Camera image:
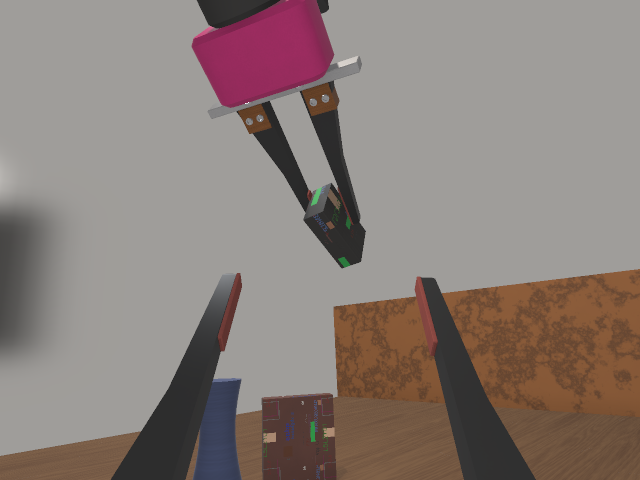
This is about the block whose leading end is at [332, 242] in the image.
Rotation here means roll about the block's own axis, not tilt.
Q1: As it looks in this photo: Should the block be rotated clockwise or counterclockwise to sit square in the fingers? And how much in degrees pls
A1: 13° clockwise

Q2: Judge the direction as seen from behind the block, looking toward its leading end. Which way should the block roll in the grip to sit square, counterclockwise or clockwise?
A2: Counterclockwise

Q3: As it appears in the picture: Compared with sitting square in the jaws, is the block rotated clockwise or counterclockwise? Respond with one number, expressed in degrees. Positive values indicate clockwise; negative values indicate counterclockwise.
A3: -13

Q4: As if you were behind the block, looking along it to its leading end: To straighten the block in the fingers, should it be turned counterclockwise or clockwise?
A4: Counterclockwise
